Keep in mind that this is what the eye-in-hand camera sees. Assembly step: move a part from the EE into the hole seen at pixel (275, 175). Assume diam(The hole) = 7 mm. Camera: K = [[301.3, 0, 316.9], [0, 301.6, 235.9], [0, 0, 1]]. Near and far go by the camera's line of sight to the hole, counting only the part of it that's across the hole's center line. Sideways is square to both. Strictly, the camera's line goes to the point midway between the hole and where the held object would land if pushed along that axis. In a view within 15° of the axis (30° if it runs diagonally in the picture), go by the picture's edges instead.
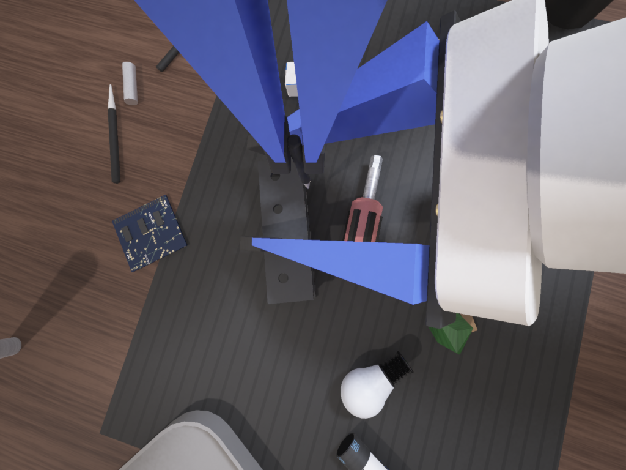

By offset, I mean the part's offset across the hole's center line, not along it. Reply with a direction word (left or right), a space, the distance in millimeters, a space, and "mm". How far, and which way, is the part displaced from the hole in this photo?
right 17.6 mm
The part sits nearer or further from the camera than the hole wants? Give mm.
Nearer, 18.5 mm.
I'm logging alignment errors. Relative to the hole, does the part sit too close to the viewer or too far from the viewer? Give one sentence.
It sits too close to the viewer.
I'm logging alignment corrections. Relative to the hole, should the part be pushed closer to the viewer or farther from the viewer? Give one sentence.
It should be pushed farther from the viewer.
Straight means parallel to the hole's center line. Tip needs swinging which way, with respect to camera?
Toward the camera.
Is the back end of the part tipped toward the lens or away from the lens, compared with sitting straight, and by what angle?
Toward the lens, 4°
